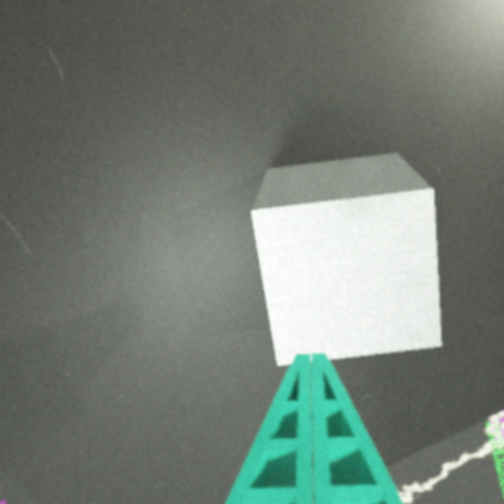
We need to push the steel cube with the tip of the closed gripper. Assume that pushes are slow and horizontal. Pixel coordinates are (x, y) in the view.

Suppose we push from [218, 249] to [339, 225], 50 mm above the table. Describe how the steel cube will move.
It slides, and turns clockwise by about 25° (seen from above).
